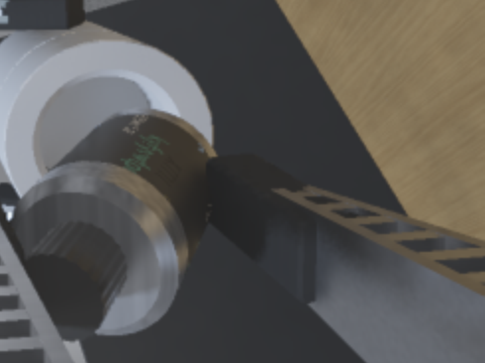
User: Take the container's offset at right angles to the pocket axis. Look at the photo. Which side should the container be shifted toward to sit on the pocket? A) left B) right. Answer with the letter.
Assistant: A

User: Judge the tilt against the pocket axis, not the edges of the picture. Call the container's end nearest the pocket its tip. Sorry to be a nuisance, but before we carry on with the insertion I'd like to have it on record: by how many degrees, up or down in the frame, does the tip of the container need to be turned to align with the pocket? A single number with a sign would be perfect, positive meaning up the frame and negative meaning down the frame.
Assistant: -4°

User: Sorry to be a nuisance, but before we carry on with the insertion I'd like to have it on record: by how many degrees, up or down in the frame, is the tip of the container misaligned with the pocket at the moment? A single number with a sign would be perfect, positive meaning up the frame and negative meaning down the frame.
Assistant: +4°

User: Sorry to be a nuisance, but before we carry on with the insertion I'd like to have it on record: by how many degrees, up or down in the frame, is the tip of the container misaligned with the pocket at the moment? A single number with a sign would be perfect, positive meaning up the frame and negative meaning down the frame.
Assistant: +4°

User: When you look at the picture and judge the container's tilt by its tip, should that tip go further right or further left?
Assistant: The tip should go further left.

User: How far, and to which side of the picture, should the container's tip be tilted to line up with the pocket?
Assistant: 32° to the left
